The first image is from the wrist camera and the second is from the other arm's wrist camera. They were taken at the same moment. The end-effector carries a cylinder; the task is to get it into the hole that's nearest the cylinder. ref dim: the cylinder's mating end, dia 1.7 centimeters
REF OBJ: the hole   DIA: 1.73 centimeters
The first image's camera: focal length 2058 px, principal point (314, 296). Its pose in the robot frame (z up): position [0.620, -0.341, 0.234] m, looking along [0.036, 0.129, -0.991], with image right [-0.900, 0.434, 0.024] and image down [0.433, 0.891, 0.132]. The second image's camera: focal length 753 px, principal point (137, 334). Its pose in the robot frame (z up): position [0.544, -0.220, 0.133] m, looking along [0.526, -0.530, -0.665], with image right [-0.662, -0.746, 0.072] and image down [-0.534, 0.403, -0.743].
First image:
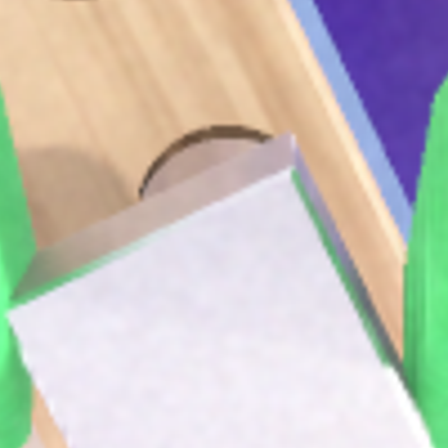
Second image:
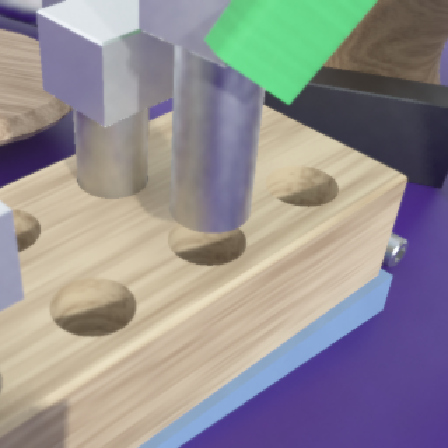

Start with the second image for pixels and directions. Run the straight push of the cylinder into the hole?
Yes. It's lined up and straight, so slide it straight in.
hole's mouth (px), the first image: (227, 215)
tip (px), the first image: (229, 231)
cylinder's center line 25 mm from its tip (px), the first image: (224, 287)
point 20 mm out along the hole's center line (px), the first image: (232, 256)
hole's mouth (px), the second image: (207, 240)
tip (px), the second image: (209, 209)
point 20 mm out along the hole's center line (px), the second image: (214, 160)
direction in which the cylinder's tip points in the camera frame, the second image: [0.00, 0.73, 0.68]
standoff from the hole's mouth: 0.0081 m
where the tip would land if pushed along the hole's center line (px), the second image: (207, 240)
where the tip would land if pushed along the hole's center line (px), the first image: (227, 215)
